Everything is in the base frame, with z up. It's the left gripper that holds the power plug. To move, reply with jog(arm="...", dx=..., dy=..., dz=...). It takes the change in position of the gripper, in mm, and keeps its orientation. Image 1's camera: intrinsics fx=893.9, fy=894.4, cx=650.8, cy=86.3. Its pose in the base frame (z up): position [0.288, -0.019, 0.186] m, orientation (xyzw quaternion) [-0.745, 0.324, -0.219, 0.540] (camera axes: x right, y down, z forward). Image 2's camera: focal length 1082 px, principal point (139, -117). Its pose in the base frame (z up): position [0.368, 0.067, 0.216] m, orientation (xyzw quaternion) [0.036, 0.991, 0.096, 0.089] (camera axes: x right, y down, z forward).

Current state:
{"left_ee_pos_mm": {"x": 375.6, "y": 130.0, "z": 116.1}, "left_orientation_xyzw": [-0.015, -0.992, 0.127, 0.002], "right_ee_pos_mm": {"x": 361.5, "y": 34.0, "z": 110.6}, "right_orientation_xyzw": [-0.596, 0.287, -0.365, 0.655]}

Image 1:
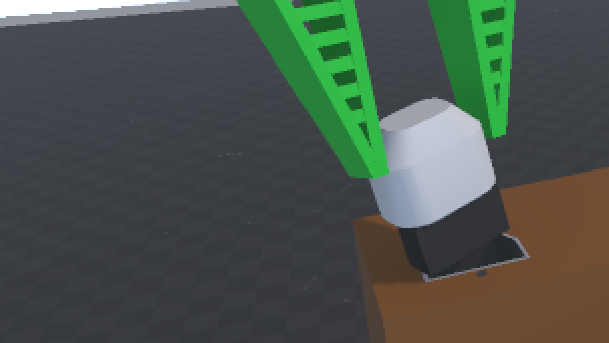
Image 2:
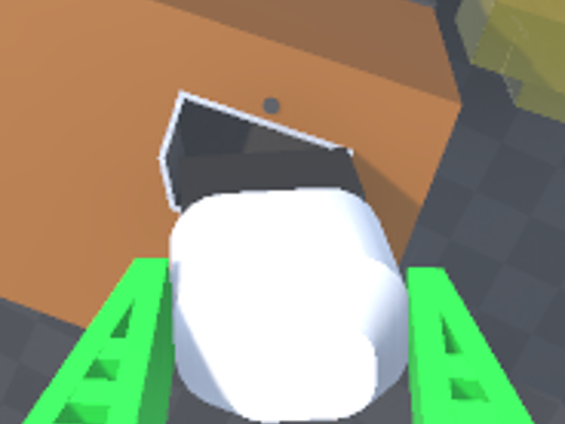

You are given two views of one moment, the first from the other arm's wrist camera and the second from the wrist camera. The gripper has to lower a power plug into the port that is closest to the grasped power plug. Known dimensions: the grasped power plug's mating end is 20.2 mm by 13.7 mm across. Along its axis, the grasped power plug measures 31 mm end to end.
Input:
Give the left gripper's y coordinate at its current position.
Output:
130.0

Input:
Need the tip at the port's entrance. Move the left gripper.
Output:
jog(arm="left", dx=2.1, dy=-2.5, dz=-2.3)

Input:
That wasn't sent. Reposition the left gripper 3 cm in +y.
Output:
jog(arm="left", dx=0.0, dy=30.0, dz=0.0)
